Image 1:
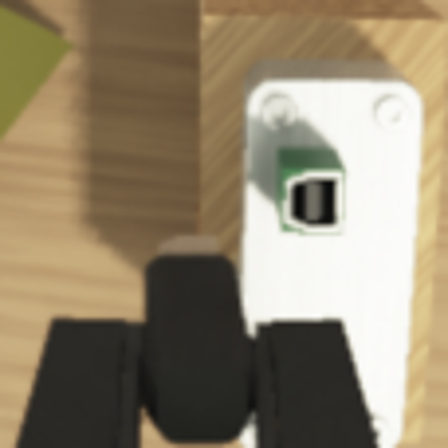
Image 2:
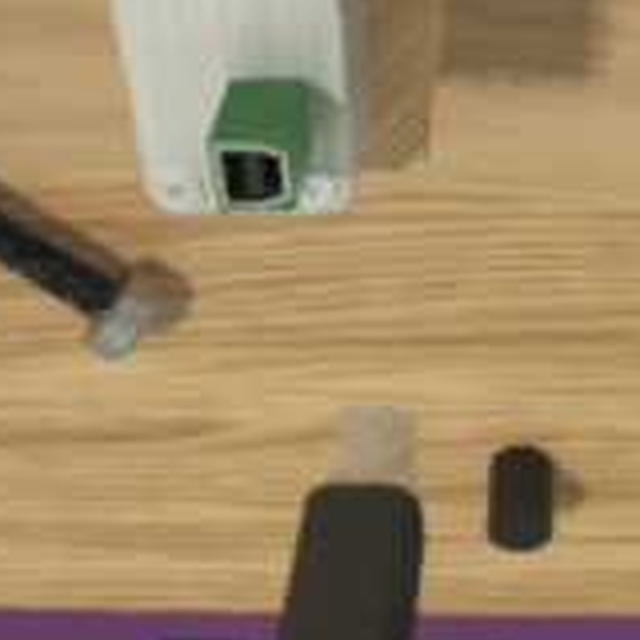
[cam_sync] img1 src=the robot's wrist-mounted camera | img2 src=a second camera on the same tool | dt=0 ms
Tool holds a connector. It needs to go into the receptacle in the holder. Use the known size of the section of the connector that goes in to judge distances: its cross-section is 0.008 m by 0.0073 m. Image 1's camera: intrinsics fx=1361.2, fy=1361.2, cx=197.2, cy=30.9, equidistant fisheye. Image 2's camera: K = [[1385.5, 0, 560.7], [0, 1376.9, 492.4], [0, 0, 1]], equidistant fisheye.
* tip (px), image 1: (187, 263)
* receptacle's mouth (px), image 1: (313, 202)
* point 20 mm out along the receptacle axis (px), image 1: (324, 238)
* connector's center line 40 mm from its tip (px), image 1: (199, 383)
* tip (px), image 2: (381, 430)
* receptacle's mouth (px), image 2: (252, 176)
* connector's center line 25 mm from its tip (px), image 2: (349, 623)
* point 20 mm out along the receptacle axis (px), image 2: (224, 276)
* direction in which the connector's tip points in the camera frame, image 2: [0.04, -0.75, 0.66]
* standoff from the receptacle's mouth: 41.9 mm
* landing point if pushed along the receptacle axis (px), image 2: (412, 193)
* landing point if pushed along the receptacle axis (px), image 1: (189, 182)
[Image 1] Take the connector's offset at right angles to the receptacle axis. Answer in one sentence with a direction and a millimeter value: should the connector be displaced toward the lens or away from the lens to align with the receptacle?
It should be displaced 6.3 mm away from the lens.
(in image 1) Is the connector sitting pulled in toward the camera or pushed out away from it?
Pulled in toward the camera, 6.3 mm.
